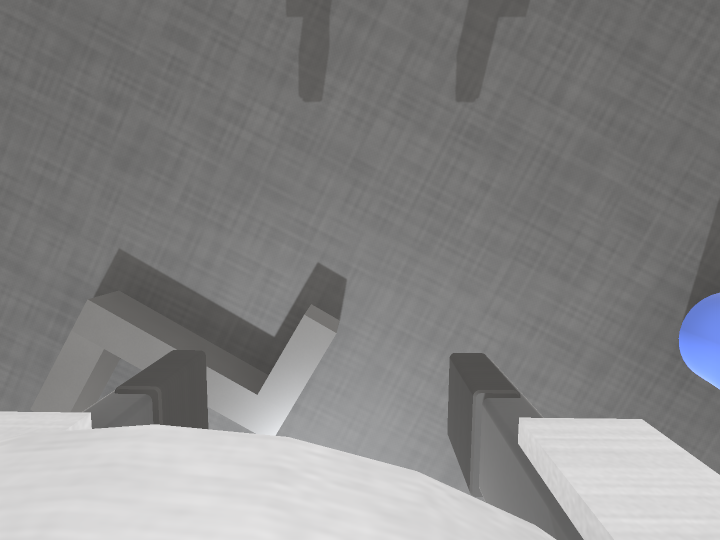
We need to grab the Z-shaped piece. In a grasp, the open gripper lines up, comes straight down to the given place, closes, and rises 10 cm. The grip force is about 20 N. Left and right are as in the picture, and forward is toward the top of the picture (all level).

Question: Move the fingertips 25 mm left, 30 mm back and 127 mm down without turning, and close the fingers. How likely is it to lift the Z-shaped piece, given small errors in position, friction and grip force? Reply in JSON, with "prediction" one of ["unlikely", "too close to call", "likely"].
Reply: {"prediction": "unlikely"}
